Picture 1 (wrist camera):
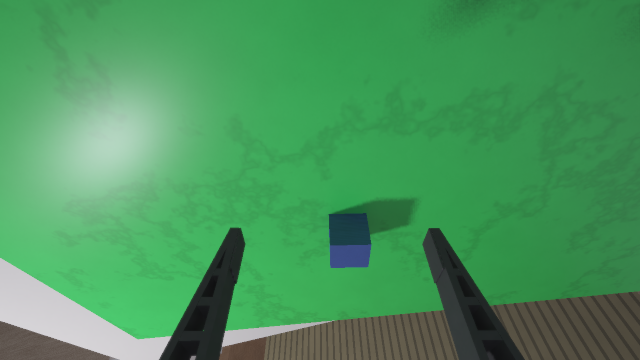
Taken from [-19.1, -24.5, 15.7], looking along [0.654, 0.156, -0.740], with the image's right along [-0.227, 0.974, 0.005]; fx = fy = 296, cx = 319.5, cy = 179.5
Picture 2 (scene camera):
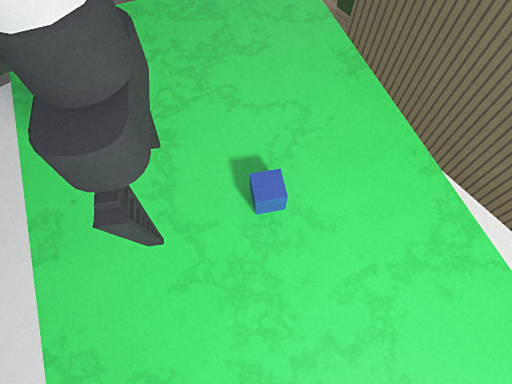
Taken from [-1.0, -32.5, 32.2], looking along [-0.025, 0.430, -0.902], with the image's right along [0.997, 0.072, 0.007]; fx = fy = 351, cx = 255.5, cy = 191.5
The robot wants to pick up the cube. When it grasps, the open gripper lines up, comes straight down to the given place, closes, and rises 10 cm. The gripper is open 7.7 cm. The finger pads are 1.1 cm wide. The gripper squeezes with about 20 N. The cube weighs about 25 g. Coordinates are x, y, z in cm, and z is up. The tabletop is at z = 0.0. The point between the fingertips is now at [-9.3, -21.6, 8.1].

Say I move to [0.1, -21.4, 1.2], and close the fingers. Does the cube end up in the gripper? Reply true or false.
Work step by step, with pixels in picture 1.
Open fingertips: [255, 237] and [350, 237]
Their height above the table: 1.2 cm
Way in: a finger hits the cube at [354, 252].
Answer: false

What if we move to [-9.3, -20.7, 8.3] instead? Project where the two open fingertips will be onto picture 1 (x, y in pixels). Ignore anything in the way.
[263, 243] and [445, 243]

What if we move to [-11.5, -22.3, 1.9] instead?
[254, 113] and [400, 114]

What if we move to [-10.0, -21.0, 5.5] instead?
[266, 184] and [429, 185]
